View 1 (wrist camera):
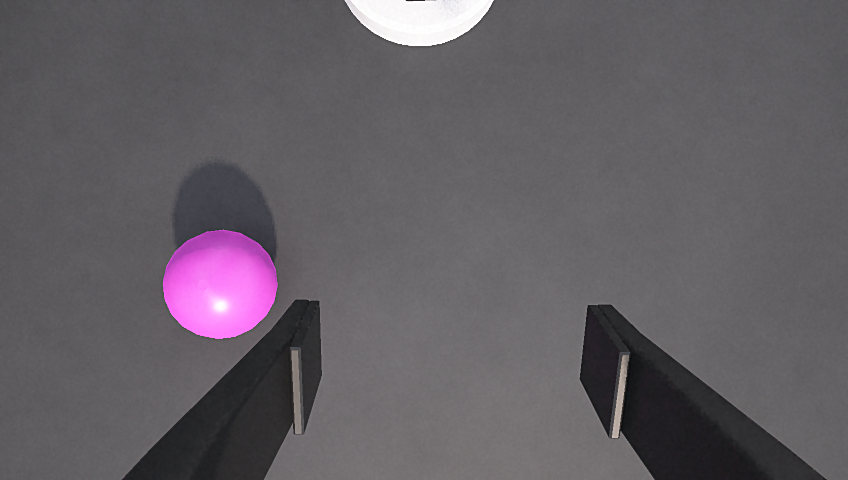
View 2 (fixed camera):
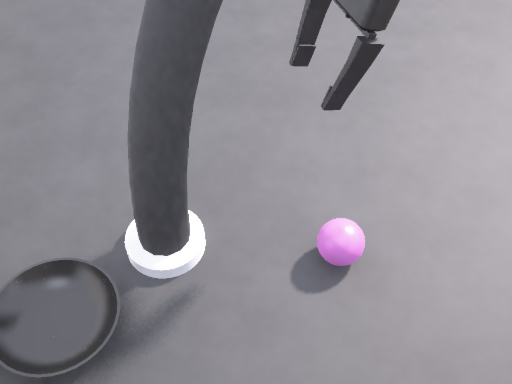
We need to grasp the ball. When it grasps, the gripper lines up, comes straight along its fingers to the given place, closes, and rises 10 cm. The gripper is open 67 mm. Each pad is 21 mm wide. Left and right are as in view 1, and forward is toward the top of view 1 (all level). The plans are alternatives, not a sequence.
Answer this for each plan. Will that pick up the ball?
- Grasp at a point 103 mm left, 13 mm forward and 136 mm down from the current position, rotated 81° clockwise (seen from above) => Yes
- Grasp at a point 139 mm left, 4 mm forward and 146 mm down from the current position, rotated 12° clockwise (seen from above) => No
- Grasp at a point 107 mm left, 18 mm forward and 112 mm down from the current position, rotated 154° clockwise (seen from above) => No
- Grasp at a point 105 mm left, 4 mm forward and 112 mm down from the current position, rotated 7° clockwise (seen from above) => No
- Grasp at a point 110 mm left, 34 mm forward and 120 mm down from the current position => No
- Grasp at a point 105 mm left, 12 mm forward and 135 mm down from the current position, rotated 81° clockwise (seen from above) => Yes
